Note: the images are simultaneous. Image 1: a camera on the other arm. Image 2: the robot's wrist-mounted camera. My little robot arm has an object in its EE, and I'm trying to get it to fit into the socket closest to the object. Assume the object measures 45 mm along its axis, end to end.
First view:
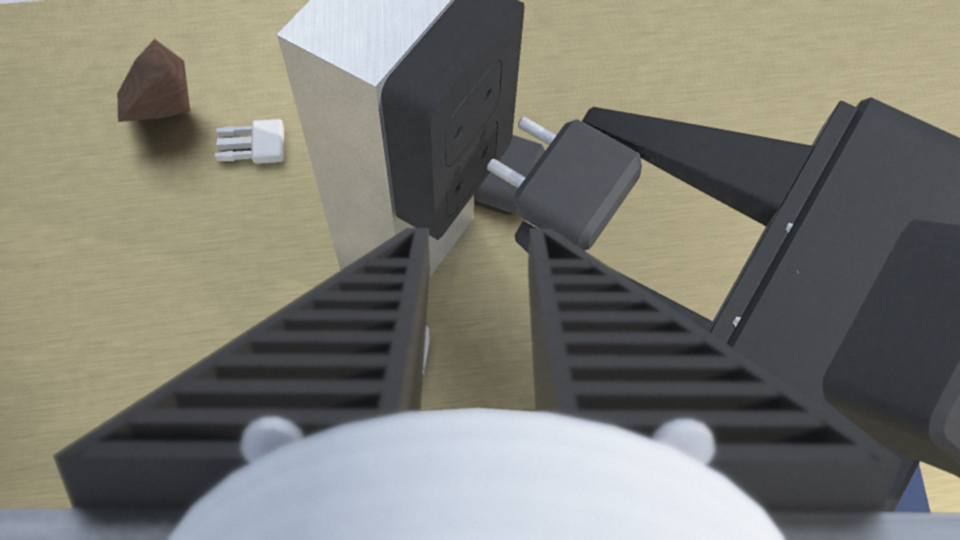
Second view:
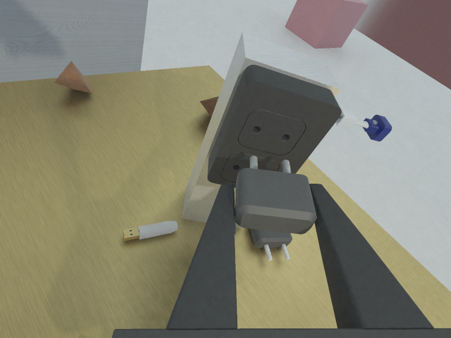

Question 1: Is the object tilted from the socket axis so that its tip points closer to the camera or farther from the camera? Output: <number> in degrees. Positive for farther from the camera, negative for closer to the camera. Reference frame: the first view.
3
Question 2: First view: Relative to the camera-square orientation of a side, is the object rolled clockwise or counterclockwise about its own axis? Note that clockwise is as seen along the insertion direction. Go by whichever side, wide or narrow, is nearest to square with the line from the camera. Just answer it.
Clockwise
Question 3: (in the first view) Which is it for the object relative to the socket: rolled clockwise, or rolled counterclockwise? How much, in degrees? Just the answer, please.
Counterclockwise, 12 degrees
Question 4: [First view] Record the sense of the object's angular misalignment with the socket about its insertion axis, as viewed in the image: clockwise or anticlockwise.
anticlockwise
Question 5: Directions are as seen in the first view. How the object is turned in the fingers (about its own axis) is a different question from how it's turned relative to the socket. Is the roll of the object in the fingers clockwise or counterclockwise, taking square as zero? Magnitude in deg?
Clockwise, 7 degrees
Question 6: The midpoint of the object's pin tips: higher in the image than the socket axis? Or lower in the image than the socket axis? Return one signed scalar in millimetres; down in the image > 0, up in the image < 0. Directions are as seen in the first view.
4
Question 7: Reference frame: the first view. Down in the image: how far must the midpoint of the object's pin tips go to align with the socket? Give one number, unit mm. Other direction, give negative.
-4
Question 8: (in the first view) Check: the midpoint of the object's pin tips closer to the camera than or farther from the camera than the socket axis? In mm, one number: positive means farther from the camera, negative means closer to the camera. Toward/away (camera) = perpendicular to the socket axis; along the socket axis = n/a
9
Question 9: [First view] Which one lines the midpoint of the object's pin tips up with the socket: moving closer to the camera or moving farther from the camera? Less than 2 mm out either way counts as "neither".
Closer
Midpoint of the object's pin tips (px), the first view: (505, 142)
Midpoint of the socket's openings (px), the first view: (473, 114)
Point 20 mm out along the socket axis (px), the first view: (524, 140)
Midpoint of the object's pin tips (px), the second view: (269, 159)
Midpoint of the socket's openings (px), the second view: (271, 134)
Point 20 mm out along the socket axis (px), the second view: (275, 157)
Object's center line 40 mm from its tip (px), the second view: (274, 215)
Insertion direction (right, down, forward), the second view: [0.00, -0.73, 0.68]
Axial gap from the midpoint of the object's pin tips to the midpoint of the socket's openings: 12 mm
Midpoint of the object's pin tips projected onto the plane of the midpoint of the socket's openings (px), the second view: (267, 146)
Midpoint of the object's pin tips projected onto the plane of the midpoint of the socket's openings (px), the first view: (476, 127)
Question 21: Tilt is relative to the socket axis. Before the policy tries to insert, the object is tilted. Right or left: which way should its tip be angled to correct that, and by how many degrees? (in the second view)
Left, 3 degrees
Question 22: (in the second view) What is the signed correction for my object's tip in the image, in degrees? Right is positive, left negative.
-3°
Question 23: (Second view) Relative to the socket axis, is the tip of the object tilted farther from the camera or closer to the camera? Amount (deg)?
Farther, 3 degrees
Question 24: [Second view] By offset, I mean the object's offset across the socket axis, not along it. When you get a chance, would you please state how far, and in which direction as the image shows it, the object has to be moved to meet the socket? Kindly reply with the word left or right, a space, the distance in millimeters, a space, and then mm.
right 4 mm
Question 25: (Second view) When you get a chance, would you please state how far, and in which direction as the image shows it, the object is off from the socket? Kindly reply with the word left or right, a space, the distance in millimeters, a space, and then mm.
left 4 mm
